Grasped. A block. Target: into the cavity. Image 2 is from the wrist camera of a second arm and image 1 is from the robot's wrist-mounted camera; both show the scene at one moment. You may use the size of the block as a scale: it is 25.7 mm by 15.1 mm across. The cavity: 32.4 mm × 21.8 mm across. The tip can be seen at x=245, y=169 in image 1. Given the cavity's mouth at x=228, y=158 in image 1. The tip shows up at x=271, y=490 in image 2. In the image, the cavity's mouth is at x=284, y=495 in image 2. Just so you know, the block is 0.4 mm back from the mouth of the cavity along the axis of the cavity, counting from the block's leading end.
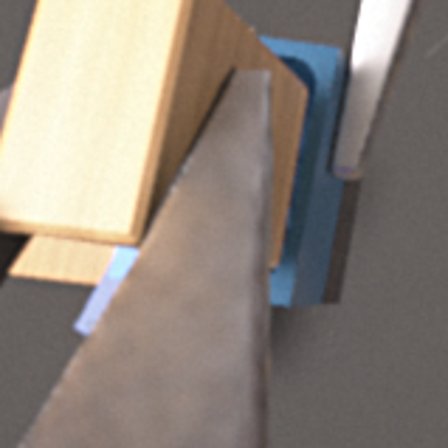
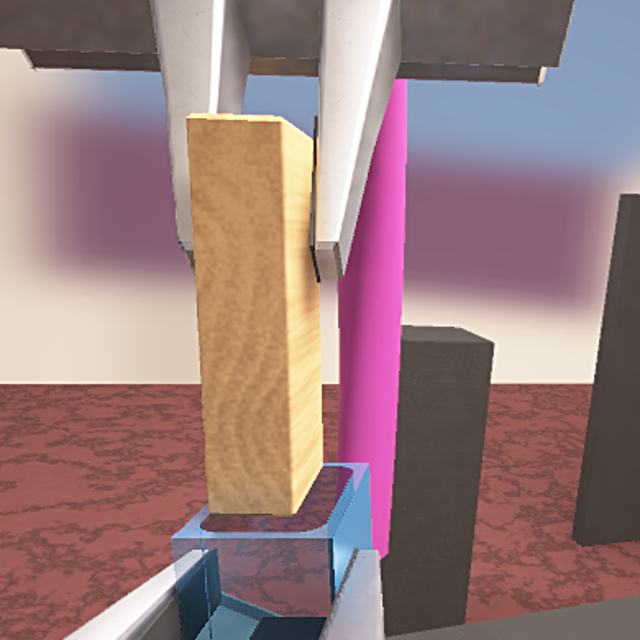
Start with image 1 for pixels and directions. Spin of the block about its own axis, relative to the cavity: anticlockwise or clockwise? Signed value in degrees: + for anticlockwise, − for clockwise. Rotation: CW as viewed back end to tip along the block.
2.1
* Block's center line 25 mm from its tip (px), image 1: x=202, y=147
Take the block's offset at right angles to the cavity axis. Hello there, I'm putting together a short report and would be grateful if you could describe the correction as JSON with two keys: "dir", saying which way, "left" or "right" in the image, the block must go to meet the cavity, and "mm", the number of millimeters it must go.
{"dir": "left", "mm": 2.7}
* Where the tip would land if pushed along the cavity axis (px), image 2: x=271, y=492
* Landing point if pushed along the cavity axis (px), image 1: x=245, y=169
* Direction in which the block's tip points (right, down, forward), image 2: [-0.03, 0.98, 0.21]
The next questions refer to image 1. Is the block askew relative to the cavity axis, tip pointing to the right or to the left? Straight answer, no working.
Right
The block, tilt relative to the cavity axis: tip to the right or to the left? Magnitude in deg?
1.8° right
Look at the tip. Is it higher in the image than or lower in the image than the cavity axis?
Lower
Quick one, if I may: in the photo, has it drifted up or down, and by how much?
Down, 1.7 mm
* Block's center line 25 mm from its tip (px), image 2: x=266, y=363
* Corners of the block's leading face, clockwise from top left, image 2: x=254, y=468, x=318, y=469, x=291, y=517, x=213, y=515
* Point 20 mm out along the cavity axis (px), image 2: x=278, y=393
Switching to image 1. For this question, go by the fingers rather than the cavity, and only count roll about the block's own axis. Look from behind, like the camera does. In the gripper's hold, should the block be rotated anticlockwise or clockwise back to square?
It should be rotated anticlockwise by 5.2 degrees.
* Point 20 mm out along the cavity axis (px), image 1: x=198, y=140
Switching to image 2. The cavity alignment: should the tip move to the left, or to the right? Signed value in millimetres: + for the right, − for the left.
2.4
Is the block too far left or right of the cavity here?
left
